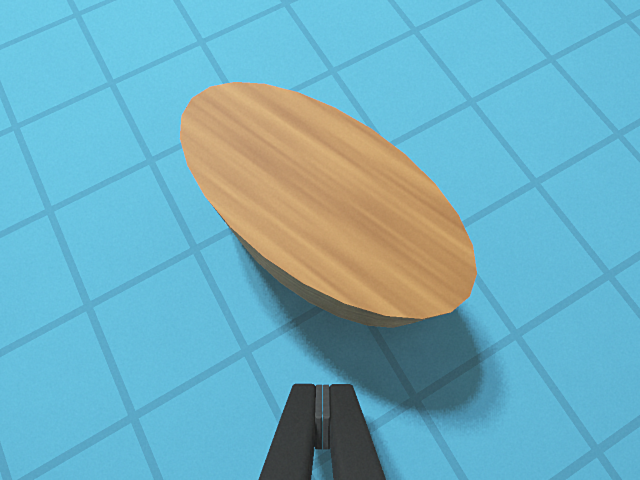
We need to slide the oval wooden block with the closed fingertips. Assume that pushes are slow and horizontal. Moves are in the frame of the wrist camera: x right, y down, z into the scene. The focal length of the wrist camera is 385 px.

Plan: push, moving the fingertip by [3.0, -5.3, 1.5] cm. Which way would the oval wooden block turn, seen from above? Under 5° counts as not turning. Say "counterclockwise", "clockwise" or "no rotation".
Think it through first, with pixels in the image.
The push goes from [322, 398] to [410, 223].
In the image, it goes mostly up.
The center of mass is at [320, 215]. Projected to the push's height, it's at [320, 222].
The push's line passes right of the center of mass.
Pushing up, right of the center of mass, turns it counterclockwise.
Answer: counterclockwise

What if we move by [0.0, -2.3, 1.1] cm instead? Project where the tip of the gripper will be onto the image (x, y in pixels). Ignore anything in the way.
[322, 315]
